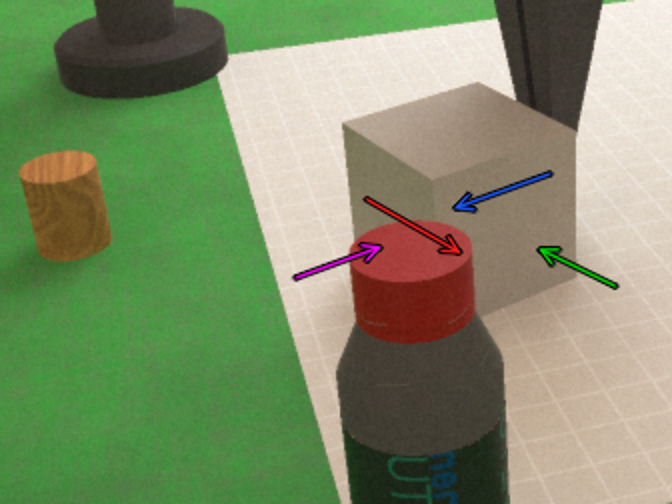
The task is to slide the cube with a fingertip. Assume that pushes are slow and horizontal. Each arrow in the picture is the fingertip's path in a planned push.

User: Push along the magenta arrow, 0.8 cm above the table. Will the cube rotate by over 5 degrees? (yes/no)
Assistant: yes
